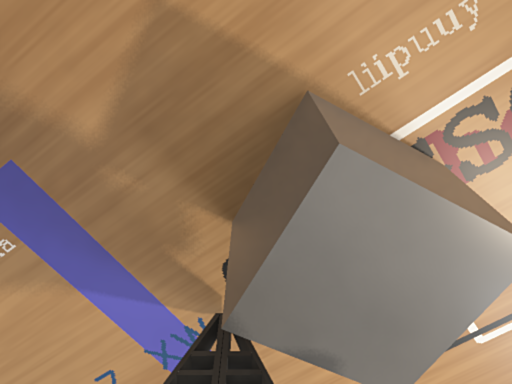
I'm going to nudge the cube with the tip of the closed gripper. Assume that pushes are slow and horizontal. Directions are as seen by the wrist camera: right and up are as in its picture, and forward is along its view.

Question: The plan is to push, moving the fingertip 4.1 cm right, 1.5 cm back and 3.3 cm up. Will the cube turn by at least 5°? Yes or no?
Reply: Yes
